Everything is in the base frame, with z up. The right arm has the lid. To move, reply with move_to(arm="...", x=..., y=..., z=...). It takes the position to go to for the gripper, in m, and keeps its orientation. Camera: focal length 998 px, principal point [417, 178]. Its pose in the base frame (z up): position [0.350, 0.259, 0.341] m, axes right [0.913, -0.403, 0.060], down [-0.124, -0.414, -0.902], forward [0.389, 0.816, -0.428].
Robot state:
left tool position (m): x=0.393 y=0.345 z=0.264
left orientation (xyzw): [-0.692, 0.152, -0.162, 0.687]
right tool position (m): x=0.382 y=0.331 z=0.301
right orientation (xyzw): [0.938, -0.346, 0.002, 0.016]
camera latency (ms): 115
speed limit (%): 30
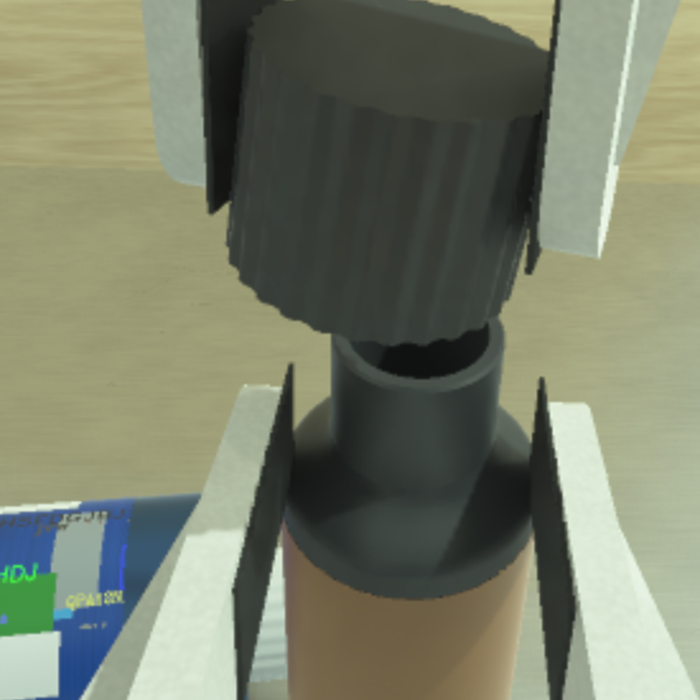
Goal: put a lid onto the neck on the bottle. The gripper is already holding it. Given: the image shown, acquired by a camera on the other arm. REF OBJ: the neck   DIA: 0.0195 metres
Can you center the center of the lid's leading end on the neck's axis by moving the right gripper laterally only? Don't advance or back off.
move_to(arm="right", x=0.391, y=0.340, z=0.302)
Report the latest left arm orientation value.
[-0.692, 0.152, -0.162, 0.687]
